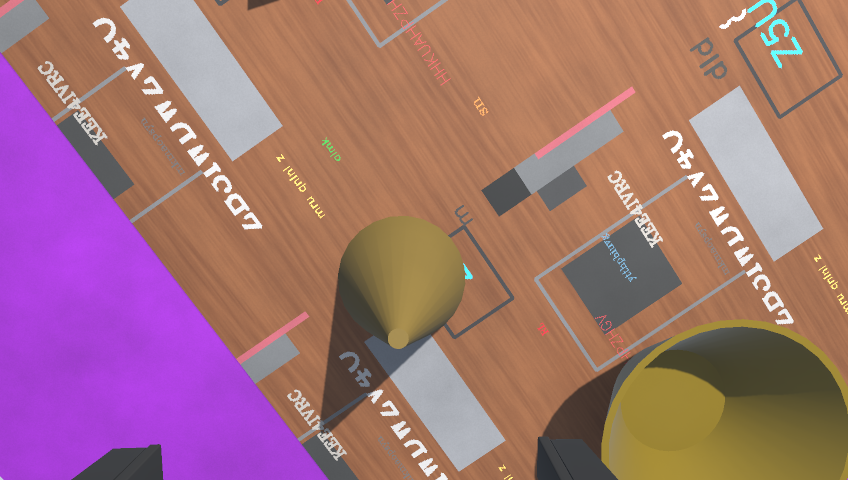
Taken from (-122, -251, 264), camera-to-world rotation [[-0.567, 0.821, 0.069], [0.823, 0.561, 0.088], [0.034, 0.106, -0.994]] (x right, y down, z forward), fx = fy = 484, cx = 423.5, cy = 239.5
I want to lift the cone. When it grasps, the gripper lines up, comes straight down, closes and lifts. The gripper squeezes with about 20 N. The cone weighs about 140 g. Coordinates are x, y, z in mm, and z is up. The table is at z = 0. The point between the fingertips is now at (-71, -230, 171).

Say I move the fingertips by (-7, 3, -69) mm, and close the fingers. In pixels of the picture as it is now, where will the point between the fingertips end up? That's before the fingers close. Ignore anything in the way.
(394, 336)

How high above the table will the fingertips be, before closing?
102 mm

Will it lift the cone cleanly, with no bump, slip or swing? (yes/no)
yes

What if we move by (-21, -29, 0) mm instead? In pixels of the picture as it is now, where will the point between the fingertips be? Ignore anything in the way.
(287, 297)

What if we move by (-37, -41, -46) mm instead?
(324, 190)
